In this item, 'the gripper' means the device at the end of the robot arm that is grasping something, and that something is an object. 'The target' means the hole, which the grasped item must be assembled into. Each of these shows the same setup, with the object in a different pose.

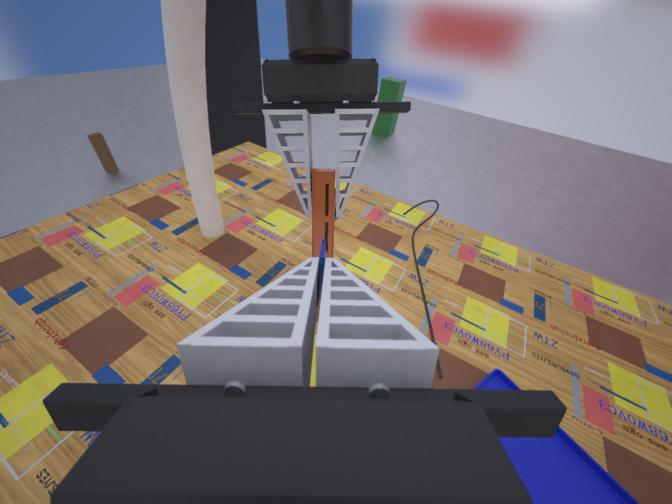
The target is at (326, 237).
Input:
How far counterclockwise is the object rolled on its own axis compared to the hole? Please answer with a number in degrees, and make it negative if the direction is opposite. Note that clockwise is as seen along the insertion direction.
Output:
0.0
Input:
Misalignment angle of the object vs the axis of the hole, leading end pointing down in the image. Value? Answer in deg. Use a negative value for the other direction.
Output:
0.0
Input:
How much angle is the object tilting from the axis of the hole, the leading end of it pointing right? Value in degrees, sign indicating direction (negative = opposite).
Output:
0.0
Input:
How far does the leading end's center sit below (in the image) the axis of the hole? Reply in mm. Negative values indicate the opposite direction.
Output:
0.0
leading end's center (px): (324, 258)
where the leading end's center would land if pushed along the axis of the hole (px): (326, 237)

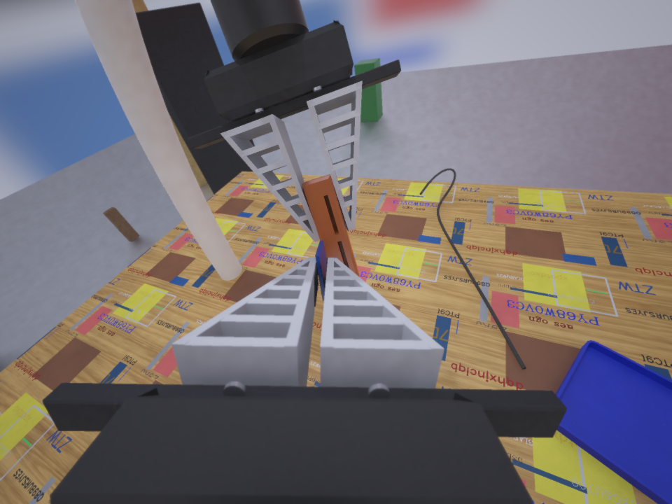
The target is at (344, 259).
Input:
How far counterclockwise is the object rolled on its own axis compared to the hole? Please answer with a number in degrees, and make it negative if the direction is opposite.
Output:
-8.3
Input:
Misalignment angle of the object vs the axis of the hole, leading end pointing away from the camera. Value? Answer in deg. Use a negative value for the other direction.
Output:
2.0
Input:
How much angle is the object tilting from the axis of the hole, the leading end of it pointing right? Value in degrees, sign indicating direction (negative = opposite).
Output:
1.2
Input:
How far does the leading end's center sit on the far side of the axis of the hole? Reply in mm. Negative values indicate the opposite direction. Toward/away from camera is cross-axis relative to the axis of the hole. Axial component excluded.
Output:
-1.7
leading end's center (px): (324, 259)
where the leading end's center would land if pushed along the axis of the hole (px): (325, 256)

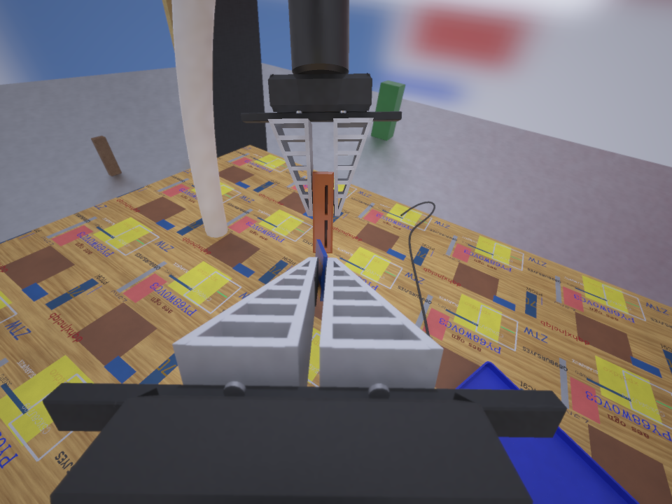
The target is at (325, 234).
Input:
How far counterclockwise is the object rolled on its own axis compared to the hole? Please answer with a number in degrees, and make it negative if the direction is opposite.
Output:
-4.0
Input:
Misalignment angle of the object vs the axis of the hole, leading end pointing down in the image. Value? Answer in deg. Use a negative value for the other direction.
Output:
-0.4
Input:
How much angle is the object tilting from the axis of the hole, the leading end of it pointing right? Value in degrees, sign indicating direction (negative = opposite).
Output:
-9.7
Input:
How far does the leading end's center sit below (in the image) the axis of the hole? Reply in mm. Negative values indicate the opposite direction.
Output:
-1.8
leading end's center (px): (316, 258)
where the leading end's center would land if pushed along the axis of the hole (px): (322, 232)

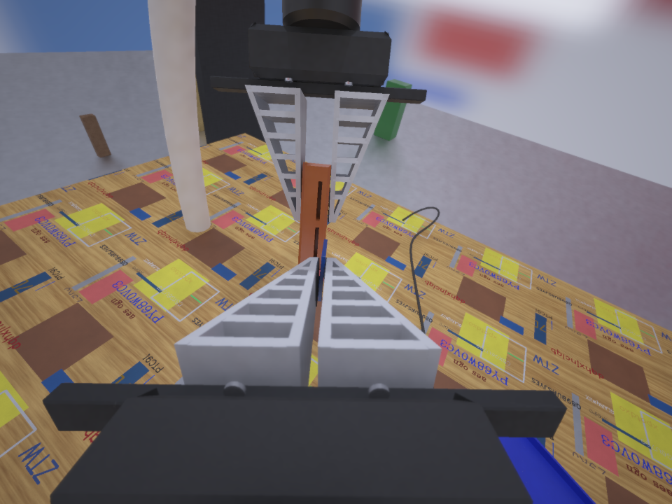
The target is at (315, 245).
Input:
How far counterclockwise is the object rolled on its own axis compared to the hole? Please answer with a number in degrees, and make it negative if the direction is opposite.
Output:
-0.7
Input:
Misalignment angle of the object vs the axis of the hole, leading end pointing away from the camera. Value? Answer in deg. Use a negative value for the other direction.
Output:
0.0
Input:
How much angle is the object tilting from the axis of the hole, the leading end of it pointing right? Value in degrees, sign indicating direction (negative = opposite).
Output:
0.0
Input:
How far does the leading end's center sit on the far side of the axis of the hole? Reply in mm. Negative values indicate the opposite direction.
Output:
2.3
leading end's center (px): (324, 258)
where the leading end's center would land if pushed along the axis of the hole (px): (324, 250)

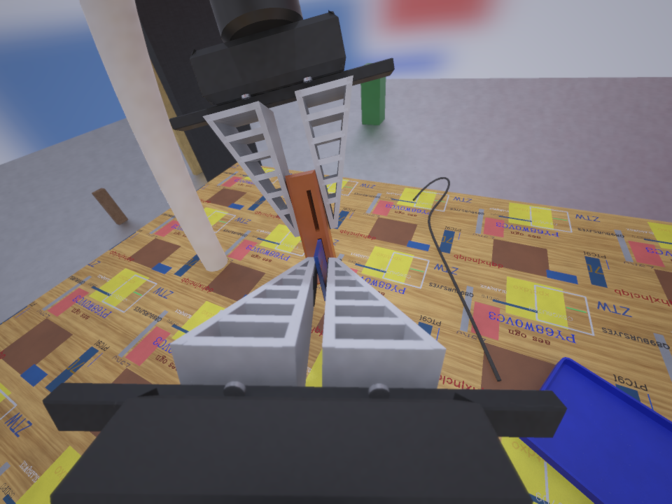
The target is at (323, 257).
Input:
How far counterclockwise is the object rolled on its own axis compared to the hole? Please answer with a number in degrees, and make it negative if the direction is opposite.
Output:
0.0
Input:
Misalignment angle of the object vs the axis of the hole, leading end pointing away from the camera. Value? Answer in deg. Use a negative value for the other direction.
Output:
-0.1
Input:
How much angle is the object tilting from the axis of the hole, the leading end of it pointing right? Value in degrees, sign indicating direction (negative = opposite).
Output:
0.2
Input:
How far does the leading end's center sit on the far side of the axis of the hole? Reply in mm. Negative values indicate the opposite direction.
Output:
0.0
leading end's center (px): (323, 258)
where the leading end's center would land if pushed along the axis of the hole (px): (323, 257)

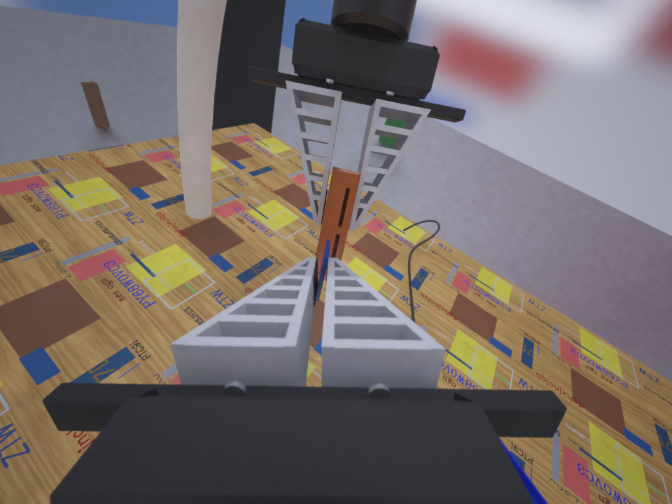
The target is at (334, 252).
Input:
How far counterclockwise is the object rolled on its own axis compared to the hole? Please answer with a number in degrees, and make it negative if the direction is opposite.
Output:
-1.0
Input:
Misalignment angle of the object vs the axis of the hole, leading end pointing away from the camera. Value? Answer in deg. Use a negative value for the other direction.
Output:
0.0
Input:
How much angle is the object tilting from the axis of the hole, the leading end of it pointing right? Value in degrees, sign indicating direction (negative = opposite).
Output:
0.0
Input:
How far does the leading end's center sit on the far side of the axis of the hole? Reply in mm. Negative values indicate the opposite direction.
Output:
0.9
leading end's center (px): (324, 258)
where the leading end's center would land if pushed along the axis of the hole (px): (324, 253)

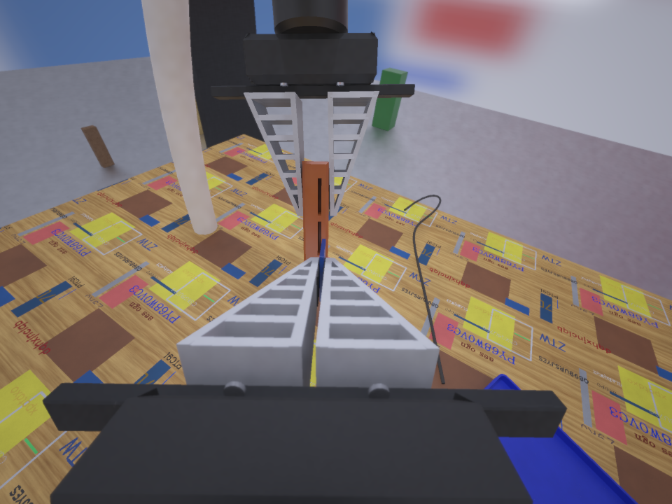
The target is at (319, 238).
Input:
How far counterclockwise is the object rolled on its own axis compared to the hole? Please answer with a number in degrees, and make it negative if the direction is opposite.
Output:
0.0
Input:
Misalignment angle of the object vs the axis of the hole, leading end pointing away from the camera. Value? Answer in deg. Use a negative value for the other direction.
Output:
0.4
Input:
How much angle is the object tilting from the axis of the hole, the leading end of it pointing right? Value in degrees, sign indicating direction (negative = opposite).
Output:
-0.2
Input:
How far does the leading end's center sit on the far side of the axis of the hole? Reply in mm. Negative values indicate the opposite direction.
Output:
3.2
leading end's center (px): (323, 257)
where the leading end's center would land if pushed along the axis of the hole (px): (325, 244)

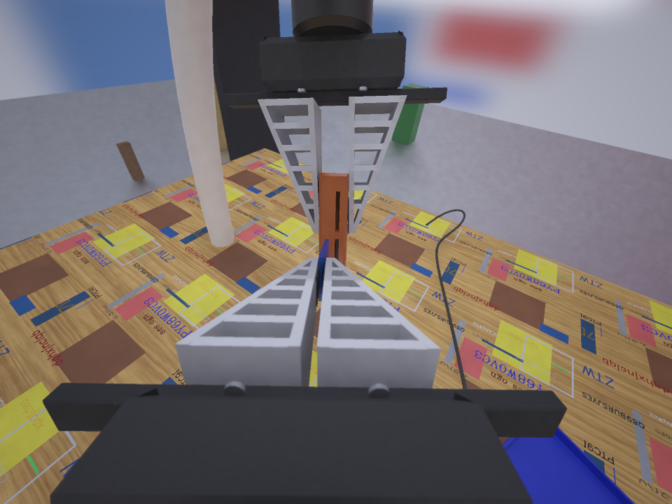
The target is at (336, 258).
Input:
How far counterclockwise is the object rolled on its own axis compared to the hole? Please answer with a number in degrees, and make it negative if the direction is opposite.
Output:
0.0
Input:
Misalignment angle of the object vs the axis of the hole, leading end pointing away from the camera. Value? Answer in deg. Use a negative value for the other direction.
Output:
-2.0
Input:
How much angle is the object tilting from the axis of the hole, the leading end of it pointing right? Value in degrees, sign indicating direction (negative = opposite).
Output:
-0.5
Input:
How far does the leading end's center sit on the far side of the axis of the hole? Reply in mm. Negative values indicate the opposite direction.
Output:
-0.5
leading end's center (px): (326, 258)
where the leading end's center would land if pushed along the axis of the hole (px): (327, 255)
